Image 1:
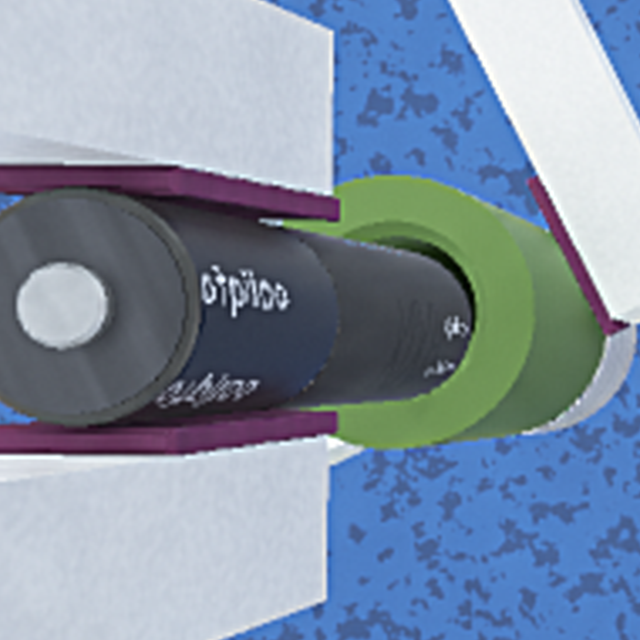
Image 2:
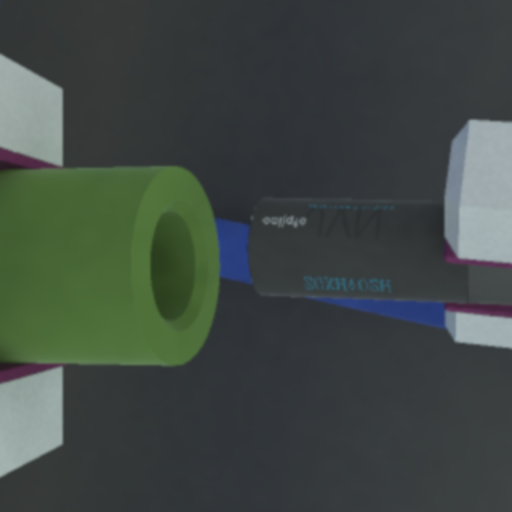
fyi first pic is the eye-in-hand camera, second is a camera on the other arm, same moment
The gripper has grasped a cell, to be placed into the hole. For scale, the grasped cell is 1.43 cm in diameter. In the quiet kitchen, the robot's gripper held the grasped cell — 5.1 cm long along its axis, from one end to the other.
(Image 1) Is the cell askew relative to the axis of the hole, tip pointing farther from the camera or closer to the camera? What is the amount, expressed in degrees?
closer, 1°

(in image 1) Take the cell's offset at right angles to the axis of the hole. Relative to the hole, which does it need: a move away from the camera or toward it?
away

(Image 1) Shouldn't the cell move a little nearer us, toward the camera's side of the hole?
No

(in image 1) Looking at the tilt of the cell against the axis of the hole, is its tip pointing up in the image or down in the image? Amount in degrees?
up, 2°

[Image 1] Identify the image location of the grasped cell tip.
(396, 325)

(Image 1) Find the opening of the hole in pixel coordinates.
(392, 311)

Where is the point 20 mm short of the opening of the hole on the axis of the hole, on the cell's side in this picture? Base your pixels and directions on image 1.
(310, 298)

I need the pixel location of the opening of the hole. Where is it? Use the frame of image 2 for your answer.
(181, 266)

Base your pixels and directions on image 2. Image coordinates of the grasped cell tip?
(262, 246)

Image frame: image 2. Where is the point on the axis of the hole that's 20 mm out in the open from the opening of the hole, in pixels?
(317, 265)

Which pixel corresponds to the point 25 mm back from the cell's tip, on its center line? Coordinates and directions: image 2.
(432, 251)

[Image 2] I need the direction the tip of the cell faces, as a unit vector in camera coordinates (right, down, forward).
[-0.99, -0.03, 0.12]

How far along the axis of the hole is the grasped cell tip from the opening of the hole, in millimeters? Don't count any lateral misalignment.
11 mm

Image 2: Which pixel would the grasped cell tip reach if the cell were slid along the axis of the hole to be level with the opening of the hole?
(192, 246)

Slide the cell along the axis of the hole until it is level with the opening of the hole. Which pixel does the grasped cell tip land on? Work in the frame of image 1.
(433, 330)

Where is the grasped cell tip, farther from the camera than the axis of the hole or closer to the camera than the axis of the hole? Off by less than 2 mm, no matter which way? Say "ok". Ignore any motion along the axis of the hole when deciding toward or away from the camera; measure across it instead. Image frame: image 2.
farther

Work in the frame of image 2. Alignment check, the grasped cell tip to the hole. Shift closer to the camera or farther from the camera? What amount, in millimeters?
closer, 4 mm
